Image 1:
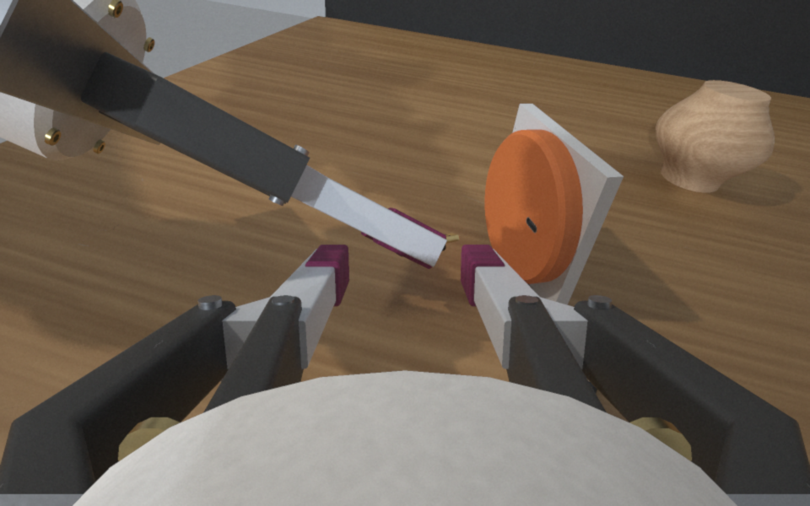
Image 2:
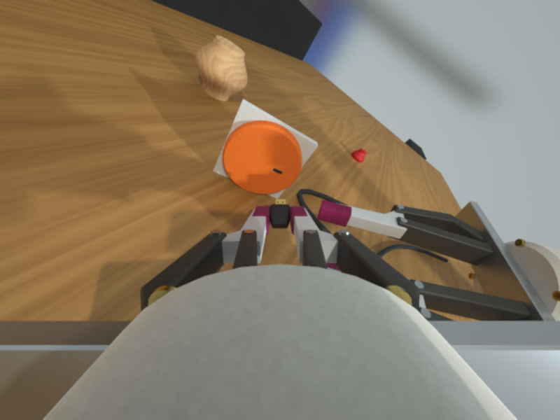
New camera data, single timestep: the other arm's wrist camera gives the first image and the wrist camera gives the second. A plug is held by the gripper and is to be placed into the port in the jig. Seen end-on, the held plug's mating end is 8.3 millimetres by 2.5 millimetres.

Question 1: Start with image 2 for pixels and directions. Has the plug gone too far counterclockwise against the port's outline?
Yes
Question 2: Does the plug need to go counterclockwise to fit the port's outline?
No
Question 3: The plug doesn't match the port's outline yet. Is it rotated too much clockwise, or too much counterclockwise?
It's rotated too much counterclockwise.
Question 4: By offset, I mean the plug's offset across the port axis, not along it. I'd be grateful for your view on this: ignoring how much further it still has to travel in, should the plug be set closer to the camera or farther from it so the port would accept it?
closer
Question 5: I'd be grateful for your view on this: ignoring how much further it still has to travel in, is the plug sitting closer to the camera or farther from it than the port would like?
farther
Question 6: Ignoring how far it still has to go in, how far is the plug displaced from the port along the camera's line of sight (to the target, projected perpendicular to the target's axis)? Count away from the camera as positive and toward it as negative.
+1.9 mm
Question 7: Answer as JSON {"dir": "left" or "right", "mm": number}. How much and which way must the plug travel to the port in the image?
{"dir": "left", "mm": 2.0}
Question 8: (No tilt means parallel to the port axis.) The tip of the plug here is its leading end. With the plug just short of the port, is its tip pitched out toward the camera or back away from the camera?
Out toward the camera
